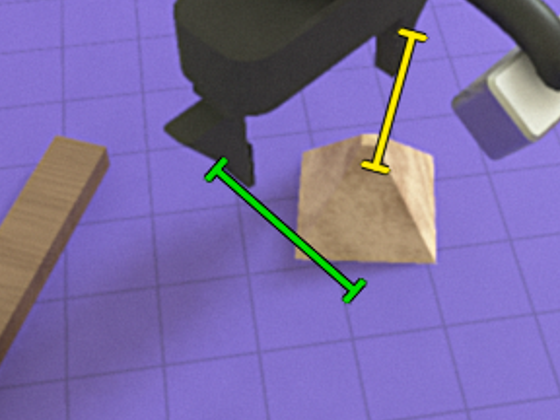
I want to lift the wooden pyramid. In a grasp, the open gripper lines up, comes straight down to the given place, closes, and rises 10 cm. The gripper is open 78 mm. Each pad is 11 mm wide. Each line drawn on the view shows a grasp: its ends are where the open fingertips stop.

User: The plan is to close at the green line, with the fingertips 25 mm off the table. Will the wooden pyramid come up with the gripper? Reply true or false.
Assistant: false
